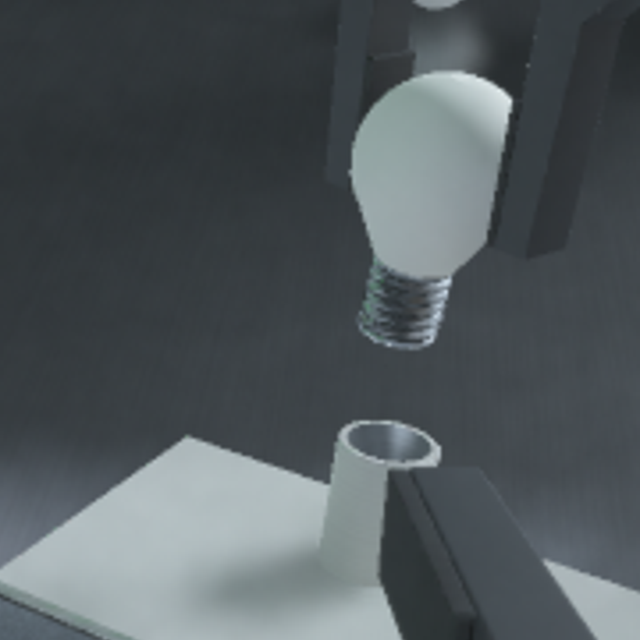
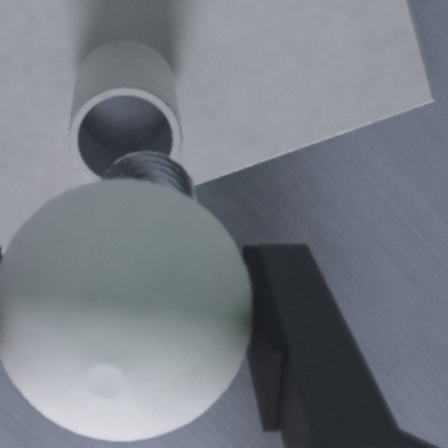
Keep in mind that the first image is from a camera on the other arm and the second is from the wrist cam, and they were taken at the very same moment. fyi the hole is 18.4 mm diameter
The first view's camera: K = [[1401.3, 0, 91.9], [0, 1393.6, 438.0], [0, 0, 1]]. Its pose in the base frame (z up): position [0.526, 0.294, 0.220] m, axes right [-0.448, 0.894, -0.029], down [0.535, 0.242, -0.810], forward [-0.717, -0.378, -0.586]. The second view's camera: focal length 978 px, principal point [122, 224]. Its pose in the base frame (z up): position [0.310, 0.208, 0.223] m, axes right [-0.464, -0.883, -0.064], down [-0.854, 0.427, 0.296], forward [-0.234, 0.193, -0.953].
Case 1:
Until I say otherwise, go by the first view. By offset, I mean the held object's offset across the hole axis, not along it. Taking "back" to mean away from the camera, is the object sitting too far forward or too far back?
too far back
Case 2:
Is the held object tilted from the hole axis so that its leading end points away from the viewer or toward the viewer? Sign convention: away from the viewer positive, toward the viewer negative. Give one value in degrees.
5
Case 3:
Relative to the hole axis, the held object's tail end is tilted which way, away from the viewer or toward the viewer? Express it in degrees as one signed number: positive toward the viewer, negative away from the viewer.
5
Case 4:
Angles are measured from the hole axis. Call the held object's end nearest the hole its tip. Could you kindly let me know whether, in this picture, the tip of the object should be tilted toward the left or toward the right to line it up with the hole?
The tip should be tilted toward the right.
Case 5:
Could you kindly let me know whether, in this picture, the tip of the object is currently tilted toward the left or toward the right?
The tip is tilted toward the left.
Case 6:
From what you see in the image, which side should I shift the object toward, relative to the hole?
The right
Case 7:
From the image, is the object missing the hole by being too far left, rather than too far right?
Yes
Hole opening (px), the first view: [389, 442]
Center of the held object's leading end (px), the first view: [395, 330]
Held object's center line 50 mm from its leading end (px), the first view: [457, 104]
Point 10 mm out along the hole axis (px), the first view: [396, 401]
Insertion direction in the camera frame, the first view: [-0.07, 0.89, 0.46]
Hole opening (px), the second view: [125, 140]
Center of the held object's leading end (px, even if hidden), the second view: [147, 195]
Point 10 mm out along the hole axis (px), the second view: [125, 160]
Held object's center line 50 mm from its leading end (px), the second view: [110, 357]
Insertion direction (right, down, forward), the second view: [0.00, -0.45, 0.89]
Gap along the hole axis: 25 mm
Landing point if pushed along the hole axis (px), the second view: [144, 140]
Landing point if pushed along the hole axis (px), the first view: [376, 435]
